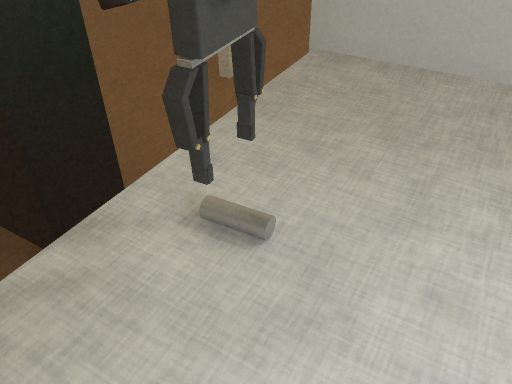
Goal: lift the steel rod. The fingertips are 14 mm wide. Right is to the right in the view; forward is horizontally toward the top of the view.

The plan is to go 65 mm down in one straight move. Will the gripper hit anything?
No.
